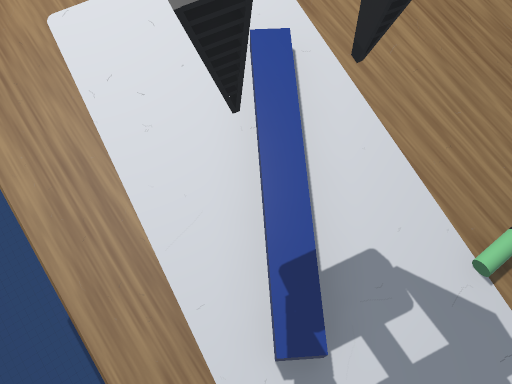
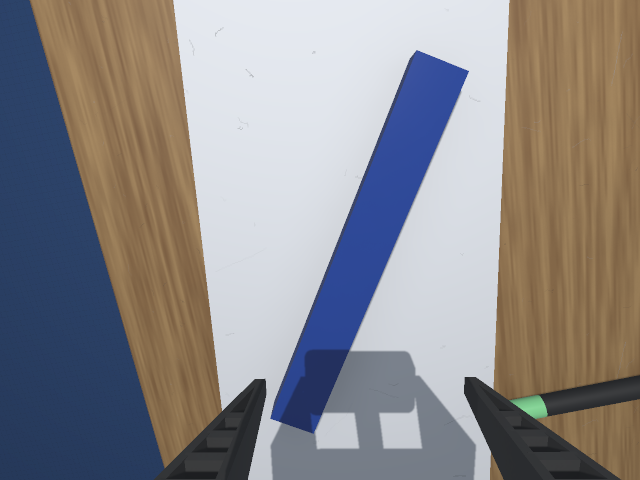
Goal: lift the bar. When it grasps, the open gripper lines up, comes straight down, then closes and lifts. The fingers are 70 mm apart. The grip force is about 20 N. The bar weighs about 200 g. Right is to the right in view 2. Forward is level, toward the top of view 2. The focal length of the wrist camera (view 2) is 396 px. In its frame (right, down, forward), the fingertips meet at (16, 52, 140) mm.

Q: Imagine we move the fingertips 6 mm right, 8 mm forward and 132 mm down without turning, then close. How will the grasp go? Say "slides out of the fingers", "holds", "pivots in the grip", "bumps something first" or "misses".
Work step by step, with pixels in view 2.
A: Open fingertips: (306, 264) and (410, 262)
Their height above the table: 28 mm
Way in: clear.
Between the pads: nothing. They close 6 mm short of it.
Answer: misses

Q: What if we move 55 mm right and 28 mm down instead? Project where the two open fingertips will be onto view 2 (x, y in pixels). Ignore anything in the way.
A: (406, 350) and (575, 348)

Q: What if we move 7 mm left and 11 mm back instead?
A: (248, 414) and (442, 413)

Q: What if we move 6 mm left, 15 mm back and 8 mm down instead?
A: (253, 410) and (437, 409)
